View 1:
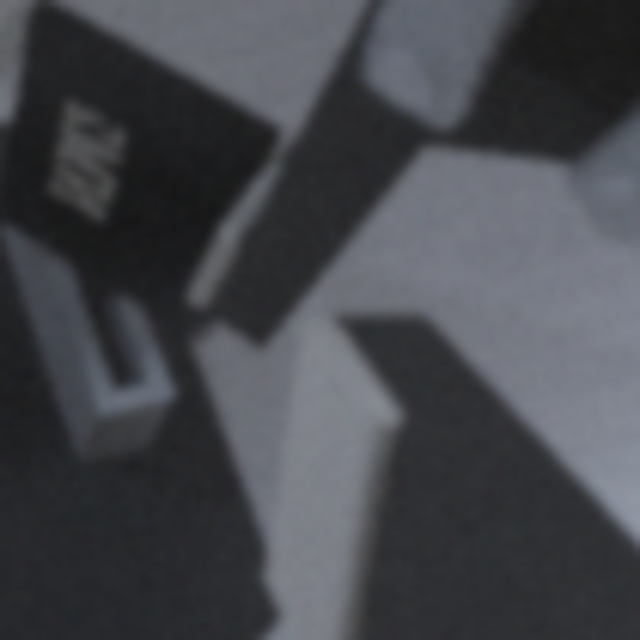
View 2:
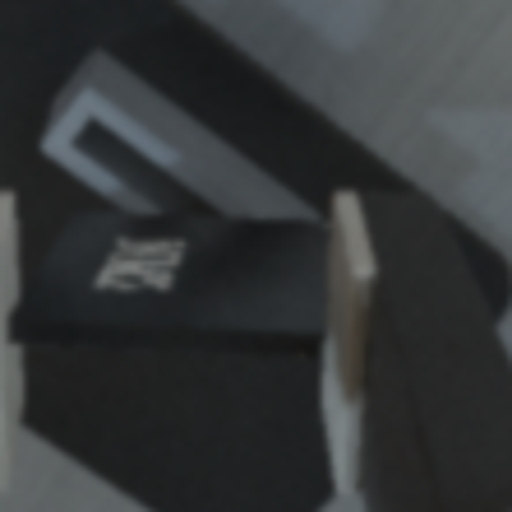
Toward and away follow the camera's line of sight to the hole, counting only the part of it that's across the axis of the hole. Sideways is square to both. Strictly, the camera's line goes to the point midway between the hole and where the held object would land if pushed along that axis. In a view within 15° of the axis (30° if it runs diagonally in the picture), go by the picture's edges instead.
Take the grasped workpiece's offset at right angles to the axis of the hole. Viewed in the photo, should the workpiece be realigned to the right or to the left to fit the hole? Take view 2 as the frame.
Left

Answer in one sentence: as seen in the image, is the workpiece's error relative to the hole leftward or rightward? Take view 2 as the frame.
Its error is rightward.

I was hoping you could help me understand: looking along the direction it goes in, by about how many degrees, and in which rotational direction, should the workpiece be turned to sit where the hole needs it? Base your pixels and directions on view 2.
37.4° clockwise

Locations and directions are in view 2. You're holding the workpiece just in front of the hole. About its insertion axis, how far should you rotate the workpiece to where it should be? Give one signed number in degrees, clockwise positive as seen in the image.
+37.4°

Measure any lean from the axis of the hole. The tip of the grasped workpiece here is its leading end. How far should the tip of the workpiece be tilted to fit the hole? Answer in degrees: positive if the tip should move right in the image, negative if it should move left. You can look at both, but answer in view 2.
-5.4°

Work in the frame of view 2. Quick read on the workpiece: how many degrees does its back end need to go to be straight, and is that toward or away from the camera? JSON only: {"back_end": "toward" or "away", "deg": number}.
{"back_end": "away", "deg": 5.9}

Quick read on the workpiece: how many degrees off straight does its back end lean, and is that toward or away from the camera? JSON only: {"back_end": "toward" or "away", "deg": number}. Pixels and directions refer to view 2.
{"back_end": "toward", "deg": 5.9}

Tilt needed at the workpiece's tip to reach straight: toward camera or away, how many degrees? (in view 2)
Toward, 5.9°
